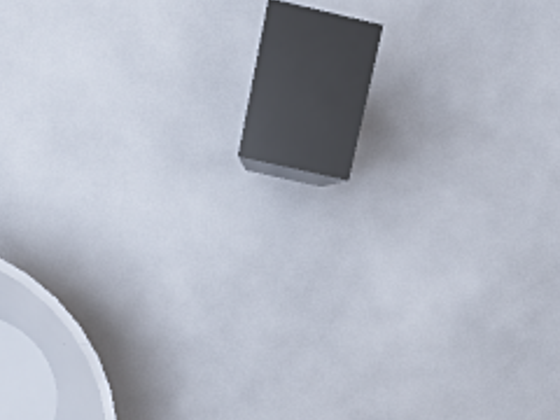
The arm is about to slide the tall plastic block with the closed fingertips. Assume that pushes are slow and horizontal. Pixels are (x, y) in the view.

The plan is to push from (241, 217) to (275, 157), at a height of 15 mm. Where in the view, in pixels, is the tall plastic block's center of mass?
(300, 112)

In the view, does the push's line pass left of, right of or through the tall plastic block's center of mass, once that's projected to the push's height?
Through it

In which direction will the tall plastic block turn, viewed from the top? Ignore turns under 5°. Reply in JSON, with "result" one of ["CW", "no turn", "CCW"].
{"result": "no turn"}
